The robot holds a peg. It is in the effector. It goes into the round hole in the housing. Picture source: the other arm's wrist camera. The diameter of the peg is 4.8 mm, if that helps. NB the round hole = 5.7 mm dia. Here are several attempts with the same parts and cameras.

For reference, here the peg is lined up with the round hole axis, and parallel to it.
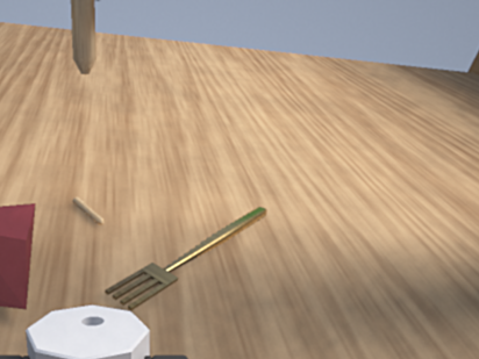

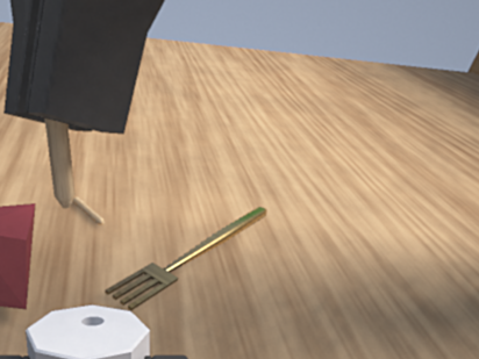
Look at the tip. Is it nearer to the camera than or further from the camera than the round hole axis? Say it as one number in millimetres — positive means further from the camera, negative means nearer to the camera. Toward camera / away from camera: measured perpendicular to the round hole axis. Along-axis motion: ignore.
0.9

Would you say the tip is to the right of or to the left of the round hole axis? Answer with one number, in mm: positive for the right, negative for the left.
-5.2

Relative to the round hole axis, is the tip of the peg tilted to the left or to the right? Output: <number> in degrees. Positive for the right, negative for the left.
4
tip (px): [66, 207]
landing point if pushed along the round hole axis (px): [71, 320]

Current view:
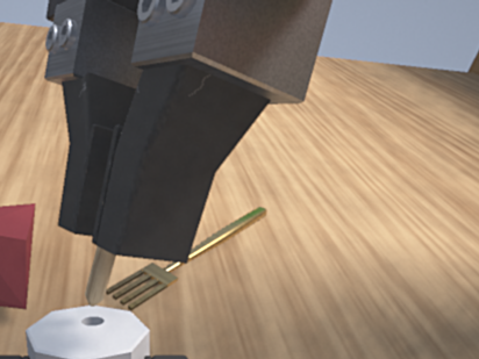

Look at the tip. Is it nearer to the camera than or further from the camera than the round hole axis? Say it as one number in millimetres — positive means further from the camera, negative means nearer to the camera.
0.0

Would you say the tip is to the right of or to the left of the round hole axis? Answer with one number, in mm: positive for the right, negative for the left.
-0.1

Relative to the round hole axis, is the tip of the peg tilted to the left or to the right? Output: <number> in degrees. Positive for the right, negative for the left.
-14
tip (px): [92, 304]
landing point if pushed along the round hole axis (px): [92, 321]

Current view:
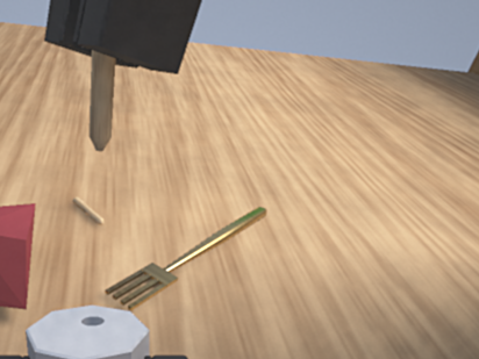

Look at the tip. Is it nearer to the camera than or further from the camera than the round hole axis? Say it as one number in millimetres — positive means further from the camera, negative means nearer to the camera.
-2.0

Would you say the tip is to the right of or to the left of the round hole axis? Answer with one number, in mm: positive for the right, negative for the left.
2.6

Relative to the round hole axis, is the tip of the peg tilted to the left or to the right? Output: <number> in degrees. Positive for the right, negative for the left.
-4
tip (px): [99, 150]
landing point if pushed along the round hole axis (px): [103, 324]

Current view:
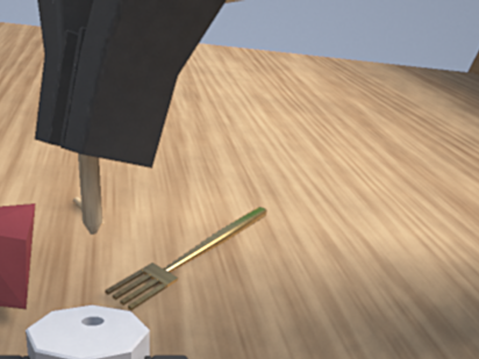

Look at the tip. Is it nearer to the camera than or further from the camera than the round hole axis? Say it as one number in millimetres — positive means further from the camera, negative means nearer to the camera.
1.9

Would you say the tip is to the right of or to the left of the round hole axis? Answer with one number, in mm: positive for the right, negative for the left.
0.8

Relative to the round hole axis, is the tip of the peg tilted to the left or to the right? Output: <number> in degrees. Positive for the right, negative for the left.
2
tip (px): [93, 233]
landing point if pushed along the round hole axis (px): [95, 317]

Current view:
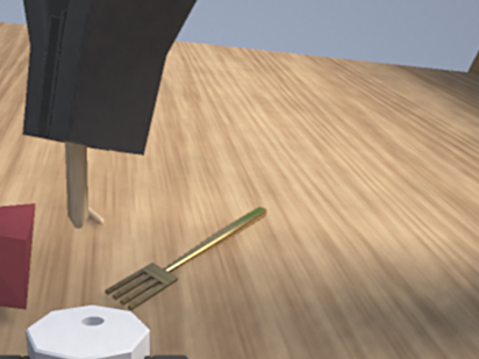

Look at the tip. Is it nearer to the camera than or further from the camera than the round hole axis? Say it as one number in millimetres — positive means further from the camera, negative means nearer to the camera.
-1.0

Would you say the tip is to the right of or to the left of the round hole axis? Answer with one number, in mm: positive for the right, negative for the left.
-2.6

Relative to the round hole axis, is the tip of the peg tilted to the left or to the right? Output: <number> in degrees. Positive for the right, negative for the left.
-1
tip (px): [78, 227]
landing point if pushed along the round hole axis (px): [82, 323]

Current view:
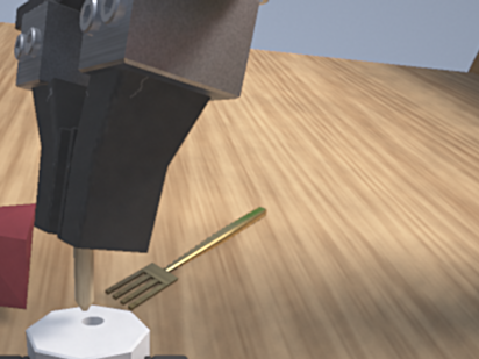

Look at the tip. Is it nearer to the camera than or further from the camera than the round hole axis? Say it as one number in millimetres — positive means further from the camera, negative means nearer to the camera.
0.7

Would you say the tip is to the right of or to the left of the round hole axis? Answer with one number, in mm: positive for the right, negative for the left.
-1.9

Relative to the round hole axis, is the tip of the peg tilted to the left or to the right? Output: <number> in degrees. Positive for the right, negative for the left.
-1
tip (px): [84, 310]
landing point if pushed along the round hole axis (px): [85, 320]

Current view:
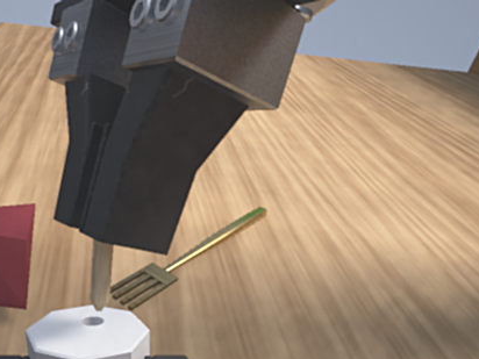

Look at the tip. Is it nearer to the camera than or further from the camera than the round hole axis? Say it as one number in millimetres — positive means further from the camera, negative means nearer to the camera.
-1.7

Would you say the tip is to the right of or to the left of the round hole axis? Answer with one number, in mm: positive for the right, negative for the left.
1.5

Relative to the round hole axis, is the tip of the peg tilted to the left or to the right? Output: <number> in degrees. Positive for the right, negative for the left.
-5
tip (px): [98, 310]
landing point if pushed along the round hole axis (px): [99, 323]
